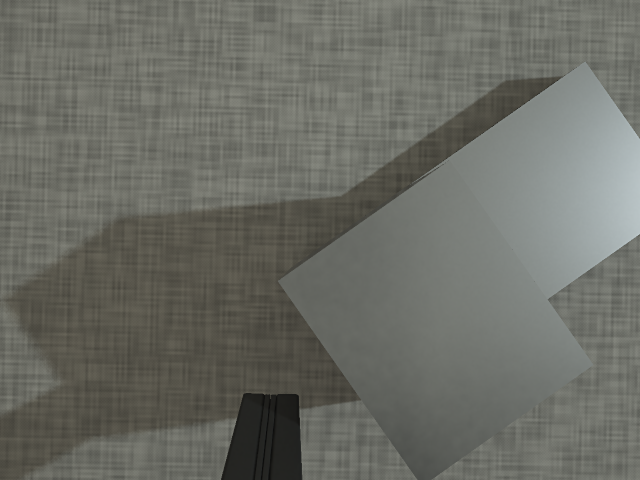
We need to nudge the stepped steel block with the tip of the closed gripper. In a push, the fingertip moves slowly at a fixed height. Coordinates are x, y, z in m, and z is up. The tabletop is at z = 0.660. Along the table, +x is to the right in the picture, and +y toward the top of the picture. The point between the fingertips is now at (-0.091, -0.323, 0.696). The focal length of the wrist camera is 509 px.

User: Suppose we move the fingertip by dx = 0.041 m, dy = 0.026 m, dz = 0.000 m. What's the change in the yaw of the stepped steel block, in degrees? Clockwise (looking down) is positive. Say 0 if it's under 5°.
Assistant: 0
